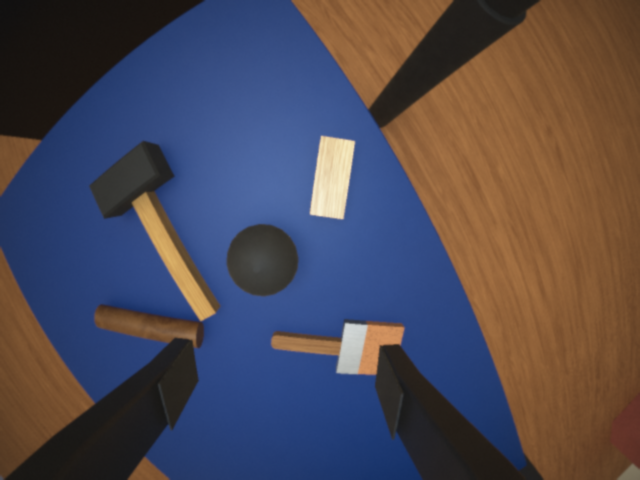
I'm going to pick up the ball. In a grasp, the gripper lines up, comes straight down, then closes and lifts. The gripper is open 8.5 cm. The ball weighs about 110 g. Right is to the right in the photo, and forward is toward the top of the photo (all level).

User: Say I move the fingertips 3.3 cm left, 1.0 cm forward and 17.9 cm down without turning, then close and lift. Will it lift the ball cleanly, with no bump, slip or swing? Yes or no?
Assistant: Yes

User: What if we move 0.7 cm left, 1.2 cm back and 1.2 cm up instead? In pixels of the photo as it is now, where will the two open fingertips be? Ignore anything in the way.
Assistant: (177, 394) and (363, 404)

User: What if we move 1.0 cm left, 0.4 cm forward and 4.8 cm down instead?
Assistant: (205, 314) and (344, 318)
